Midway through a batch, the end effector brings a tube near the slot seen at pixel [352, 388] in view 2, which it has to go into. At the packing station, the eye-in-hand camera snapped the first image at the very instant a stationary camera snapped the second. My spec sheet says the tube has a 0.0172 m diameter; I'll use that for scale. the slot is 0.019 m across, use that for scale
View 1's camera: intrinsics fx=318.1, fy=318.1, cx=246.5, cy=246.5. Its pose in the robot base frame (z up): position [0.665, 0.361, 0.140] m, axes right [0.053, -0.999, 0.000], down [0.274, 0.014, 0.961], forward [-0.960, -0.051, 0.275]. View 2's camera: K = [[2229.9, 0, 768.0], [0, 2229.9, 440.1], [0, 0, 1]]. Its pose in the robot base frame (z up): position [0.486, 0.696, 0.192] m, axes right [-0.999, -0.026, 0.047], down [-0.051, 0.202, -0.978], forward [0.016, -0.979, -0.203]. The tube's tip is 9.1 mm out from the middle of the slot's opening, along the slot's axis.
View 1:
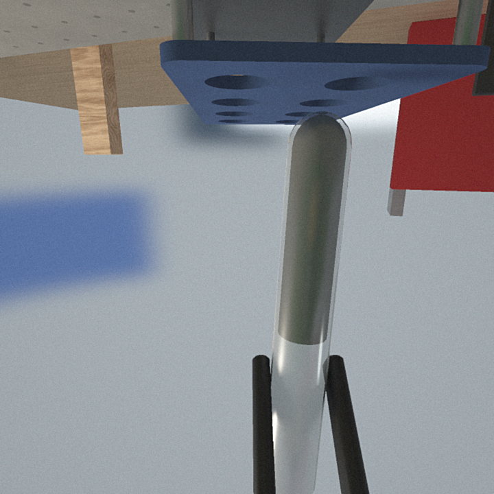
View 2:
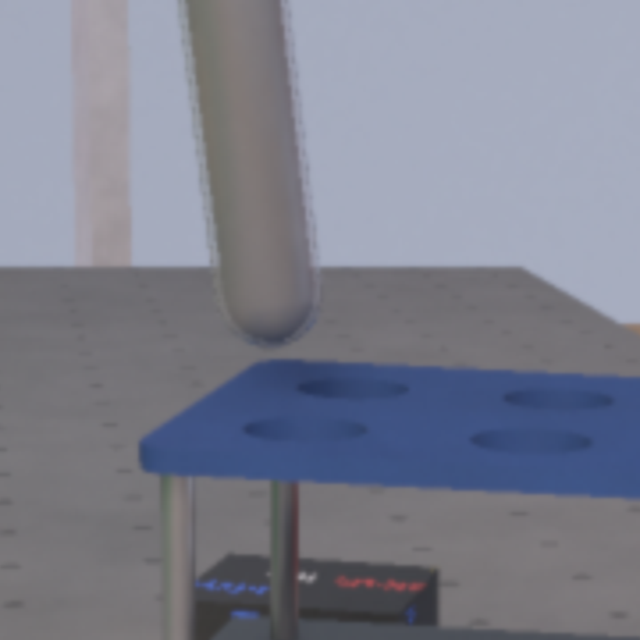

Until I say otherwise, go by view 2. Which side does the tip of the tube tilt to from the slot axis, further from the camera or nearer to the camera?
further
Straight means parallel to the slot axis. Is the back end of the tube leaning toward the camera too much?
Yes
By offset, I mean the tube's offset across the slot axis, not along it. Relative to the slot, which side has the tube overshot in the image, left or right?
Left
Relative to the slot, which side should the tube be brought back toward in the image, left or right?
Right
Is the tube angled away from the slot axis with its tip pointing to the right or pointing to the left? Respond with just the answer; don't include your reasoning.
right
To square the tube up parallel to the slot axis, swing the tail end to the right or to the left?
right
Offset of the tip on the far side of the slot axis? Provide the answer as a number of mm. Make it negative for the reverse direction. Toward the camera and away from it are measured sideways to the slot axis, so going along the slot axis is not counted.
-10
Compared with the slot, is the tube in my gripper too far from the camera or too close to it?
It's too close to the camera.
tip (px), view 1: (322, 112)
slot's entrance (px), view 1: (357, 84)
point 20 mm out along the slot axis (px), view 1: (351, 154)
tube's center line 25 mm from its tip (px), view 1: (313, 206)
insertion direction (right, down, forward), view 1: [0.00, -0.96, -0.27]
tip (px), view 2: (275, 345)
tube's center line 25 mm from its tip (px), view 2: (256, 194)
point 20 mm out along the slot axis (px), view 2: (353, 272)
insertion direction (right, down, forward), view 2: [-0.05, 0.98, 0.20]
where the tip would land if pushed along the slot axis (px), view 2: (275, 399)
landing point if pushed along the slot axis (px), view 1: (324, 75)
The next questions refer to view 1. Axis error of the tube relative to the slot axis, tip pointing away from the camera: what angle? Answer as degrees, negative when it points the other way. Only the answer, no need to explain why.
+7
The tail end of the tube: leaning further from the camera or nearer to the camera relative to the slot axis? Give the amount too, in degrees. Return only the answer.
nearer, 7°
